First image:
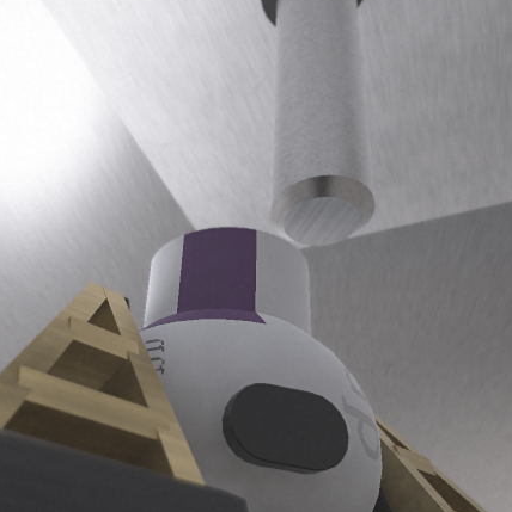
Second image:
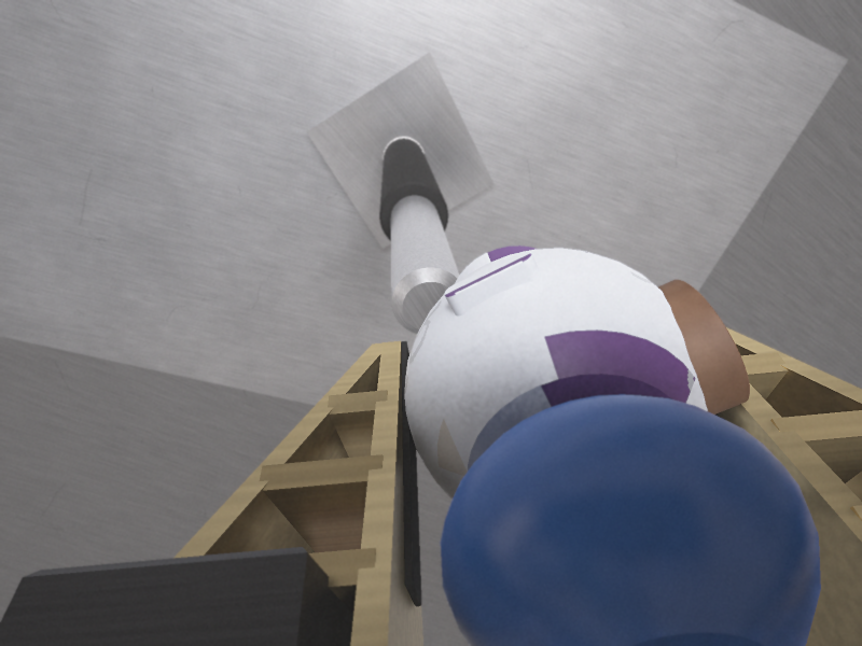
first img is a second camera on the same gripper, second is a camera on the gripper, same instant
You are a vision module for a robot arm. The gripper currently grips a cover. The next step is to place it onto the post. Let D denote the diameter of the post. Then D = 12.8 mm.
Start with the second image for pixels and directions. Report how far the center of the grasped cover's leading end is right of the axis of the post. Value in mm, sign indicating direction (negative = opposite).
11.8
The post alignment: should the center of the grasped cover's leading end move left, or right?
Left
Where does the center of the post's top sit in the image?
(429, 307)
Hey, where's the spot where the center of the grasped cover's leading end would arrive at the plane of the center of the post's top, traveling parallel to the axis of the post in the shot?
(494, 274)
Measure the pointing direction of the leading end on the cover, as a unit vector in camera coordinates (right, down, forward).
[-0.02, -0.45, 0.89]
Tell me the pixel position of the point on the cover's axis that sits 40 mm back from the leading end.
(618, 564)
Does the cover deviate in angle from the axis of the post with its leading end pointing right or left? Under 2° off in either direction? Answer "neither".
Right
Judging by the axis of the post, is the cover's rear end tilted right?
No
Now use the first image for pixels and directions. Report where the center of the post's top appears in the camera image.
(320, 222)
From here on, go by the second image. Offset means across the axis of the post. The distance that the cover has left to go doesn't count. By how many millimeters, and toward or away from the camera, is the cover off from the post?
1.8 mm toward the camera.
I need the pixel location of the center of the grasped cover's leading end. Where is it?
(511, 306)
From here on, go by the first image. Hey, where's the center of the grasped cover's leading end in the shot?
(226, 273)
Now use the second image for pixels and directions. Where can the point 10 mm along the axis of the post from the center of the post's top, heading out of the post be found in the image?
(435, 336)
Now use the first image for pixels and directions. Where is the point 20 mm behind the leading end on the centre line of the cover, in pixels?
(218, 441)
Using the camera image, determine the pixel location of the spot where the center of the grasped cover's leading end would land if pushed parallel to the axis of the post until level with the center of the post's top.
(232, 199)
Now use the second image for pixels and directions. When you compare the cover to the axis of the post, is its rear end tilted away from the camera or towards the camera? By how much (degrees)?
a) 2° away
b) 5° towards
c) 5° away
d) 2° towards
d
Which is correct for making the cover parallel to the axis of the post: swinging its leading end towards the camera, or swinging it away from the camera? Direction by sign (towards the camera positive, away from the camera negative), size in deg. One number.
2
